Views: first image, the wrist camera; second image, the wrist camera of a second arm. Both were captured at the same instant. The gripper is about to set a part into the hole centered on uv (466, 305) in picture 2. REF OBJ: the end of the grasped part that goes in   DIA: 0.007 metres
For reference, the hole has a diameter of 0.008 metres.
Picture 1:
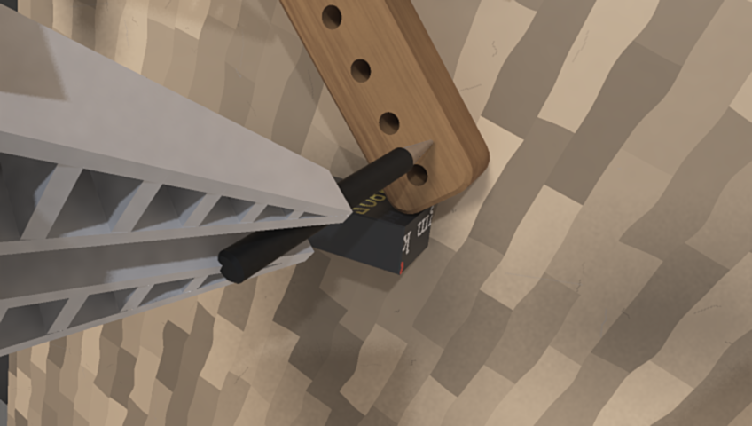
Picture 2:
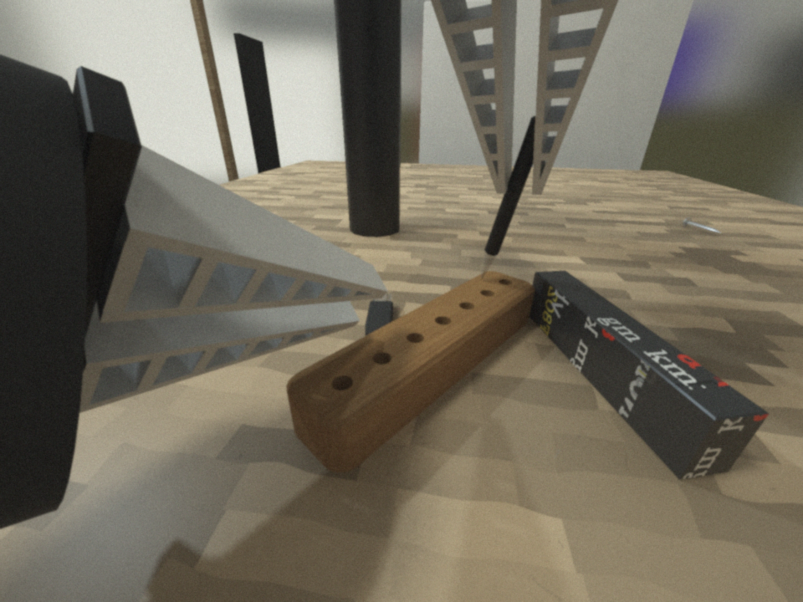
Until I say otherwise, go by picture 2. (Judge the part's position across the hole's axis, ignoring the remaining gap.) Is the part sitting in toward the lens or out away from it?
out
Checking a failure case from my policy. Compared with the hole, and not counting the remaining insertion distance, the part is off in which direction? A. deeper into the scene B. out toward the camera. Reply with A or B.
A
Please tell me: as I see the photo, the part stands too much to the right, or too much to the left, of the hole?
Too much to the right
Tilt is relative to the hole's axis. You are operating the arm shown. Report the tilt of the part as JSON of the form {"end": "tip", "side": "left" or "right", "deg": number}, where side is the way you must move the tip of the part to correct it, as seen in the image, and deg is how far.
{"end": "tip", "side": "right", "deg": 11}
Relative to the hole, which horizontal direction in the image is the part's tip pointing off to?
Left
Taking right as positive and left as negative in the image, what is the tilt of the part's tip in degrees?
-11°
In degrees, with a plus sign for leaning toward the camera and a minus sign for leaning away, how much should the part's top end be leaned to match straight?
-5°
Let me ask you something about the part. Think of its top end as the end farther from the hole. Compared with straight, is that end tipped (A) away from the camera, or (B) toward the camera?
B
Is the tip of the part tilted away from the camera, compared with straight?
Yes
